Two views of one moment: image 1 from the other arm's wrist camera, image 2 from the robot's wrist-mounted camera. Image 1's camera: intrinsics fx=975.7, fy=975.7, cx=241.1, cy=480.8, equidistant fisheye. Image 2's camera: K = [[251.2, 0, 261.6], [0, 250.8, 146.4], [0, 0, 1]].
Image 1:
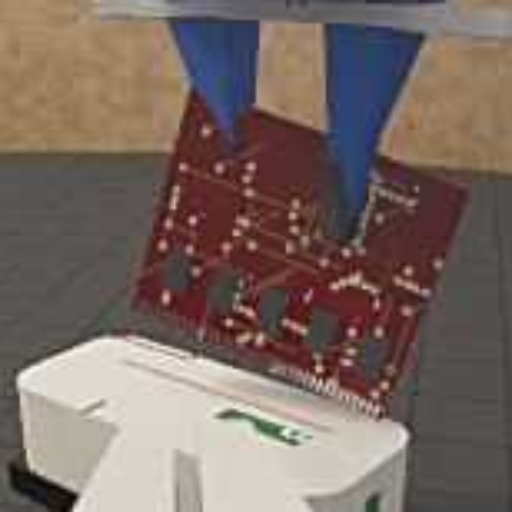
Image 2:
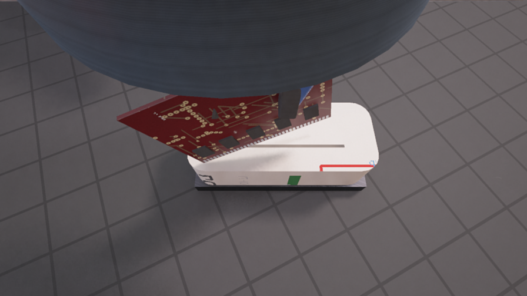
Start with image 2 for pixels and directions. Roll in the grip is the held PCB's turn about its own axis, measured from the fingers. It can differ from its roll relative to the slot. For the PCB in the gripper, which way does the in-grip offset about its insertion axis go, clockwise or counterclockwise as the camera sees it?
counterclockwise
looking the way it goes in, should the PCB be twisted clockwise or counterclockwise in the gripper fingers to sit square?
clockwise
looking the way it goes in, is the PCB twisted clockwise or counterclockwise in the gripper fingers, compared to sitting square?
counterclockwise
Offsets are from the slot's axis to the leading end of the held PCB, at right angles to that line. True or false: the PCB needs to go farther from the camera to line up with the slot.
True
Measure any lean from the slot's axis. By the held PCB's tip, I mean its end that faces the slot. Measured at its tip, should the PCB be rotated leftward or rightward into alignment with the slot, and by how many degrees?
Leftward, 13°
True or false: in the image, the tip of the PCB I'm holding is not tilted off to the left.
True
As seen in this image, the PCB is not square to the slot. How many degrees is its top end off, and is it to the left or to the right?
13 degrees, to the left
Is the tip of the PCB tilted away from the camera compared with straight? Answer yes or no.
yes
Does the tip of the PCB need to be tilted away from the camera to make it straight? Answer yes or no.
no
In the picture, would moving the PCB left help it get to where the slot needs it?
No
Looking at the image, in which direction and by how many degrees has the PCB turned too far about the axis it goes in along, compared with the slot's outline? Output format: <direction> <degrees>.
counterclockwise 15
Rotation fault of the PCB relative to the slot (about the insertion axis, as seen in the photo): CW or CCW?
CCW
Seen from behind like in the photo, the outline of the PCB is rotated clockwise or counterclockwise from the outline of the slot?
counterclockwise
